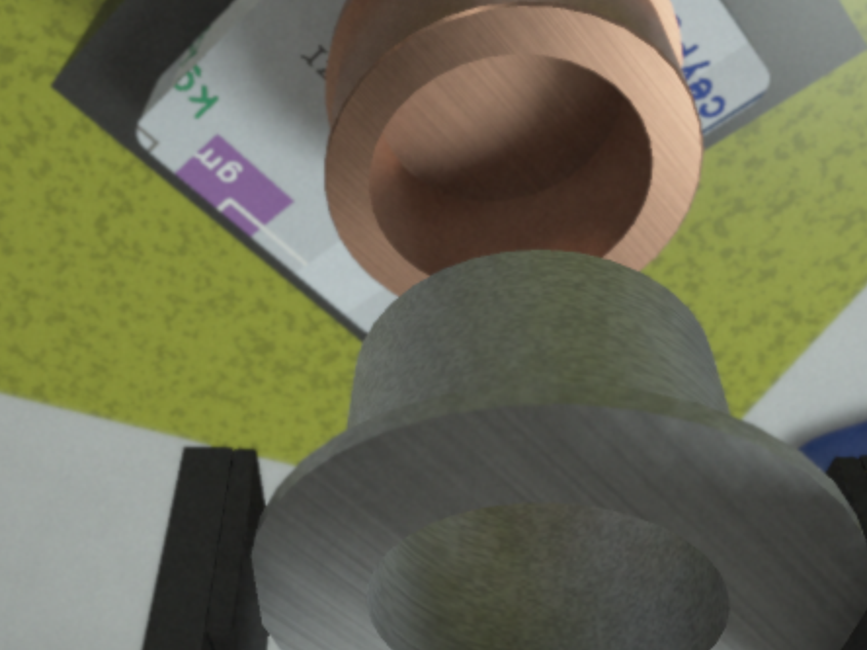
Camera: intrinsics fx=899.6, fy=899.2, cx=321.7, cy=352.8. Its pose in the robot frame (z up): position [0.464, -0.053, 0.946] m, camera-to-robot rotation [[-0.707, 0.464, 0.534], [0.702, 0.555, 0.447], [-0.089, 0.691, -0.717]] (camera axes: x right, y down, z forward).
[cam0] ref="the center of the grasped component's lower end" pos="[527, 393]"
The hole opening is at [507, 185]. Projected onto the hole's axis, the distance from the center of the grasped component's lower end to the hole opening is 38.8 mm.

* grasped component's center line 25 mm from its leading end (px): [540, 600]
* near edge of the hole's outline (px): [494, 56]
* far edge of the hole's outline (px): [518, 291]
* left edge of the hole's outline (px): [371, 204]
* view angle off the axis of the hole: 34°
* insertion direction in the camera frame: [0.09, -0.69, 0.72]
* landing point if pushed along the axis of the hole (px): [506, 185]

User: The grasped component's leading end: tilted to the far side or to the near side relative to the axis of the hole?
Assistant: far side

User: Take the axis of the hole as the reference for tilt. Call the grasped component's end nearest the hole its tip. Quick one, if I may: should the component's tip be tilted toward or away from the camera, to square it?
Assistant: Toward

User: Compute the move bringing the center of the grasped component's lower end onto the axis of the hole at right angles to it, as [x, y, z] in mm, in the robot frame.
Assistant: [-0.1, 0.1, 0.0]

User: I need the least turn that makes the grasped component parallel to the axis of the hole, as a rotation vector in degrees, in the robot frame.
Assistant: [-3, 0, 0]

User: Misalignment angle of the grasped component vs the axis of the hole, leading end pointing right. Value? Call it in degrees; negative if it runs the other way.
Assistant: 2

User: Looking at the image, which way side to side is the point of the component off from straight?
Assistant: Right

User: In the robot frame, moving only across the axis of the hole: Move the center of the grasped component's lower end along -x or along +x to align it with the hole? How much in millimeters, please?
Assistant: -x, 0.1 mm
